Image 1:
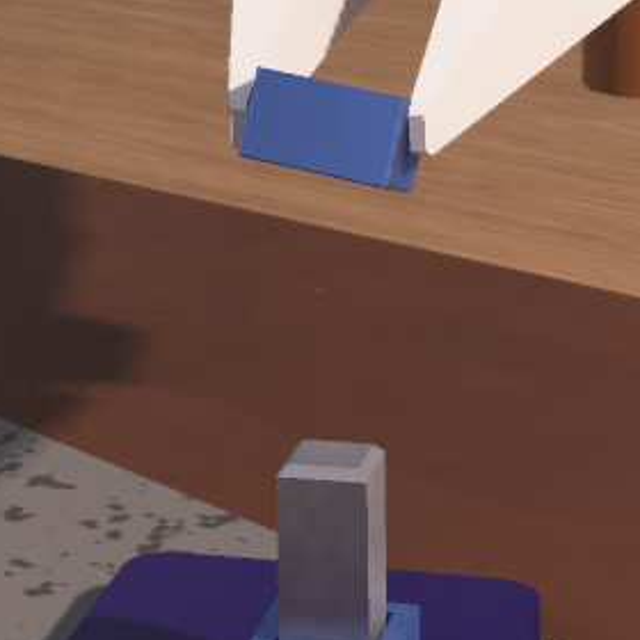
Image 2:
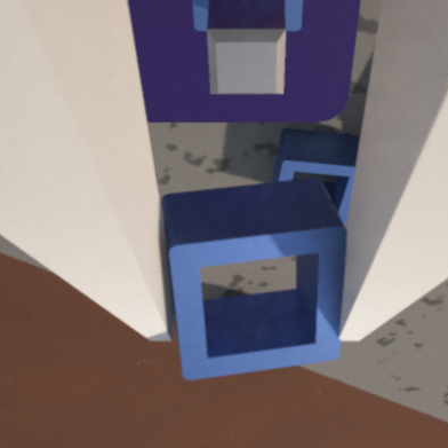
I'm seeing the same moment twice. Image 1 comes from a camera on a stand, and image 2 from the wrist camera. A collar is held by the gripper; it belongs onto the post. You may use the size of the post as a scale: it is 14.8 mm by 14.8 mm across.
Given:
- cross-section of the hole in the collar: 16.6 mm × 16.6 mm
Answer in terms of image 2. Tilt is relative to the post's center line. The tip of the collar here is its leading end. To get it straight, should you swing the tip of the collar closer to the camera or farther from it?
closer

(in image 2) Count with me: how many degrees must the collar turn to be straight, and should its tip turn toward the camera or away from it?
16.0 degrees, toward the camera.

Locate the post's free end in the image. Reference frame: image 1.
(330, 453)

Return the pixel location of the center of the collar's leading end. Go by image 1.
(326, 174)

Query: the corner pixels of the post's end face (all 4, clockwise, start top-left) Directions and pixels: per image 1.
(304, 439), (372, 444), (358, 469), (288, 463)

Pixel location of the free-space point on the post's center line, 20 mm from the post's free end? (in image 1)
(329, 334)

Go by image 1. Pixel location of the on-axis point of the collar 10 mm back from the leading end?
(340, 112)

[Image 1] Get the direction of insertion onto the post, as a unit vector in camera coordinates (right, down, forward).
[0.02, 0.98, 0.19]

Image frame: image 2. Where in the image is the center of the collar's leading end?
(244, 252)

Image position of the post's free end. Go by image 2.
(246, 68)

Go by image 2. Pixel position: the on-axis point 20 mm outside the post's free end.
(245, 138)

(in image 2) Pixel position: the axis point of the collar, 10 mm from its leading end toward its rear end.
(255, 290)

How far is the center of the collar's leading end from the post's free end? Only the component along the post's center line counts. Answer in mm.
46.4 mm

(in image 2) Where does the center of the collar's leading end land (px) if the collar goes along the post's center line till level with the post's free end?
(246, 68)

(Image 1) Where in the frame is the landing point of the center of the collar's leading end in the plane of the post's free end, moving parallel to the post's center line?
(330, 454)
